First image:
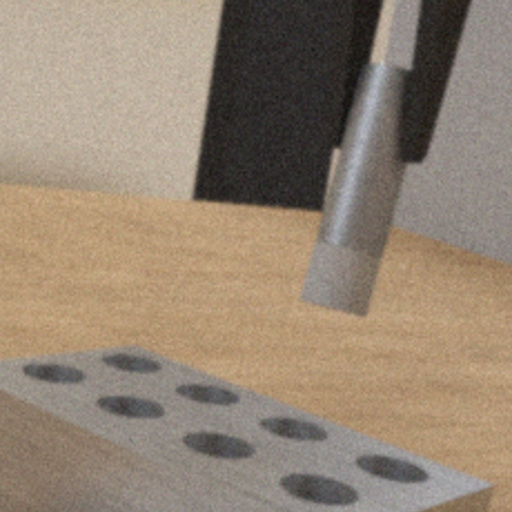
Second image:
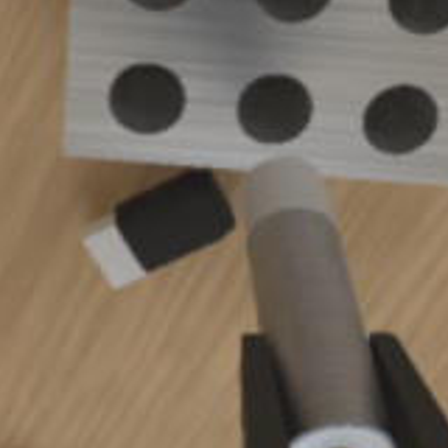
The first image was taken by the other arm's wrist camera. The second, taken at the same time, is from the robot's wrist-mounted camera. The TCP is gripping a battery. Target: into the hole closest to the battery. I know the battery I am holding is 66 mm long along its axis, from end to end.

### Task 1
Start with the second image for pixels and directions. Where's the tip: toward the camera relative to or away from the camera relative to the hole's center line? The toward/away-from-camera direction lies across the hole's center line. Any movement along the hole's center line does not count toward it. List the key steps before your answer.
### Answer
The second image: tip at (280, 189), hole at (274, 109)
The first image: tip at (332, 309), hole at (294, 429)
Let g be the gap along the axis, d the offset away from the second image's camera, and s the offset to the right in the second image
s ≈ -3.8 mm
In the second image it looks 16.5 mm out along the axis: 0.4 g + 0.92 d + 0.02 s = 16.5
In the first image it looks 33.1 mm out along the axis: 0.96 g + 0.29 d + 0.06 s = 33.1
Solving: g = 33.7 mm, d = 3.4 mm
So: away

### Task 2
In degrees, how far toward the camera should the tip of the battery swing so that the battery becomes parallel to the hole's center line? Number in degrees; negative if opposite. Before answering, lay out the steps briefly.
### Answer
Tip at (280, 189)
50 mm back along its center line: (321, 380)
If it were straight, that would be at (320, 331)
The difference has a component of 52.1 px away from the camera
At about 4.85 px/mm, that's 52.1 / 4.85 = 10.7 mm
Its tail end leans asin(10.7 / 50) = 12° that way, so its tip points toward the camera
So: -12

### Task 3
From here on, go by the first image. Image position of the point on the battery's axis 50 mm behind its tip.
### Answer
(381, 127)

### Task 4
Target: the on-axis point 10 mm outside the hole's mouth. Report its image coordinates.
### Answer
(300, 393)

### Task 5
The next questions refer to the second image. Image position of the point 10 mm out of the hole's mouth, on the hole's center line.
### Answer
(279, 125)

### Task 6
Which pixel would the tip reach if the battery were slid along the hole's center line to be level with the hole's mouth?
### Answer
(263, 126)

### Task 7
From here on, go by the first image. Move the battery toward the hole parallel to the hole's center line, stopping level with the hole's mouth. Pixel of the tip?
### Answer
(310, 429)
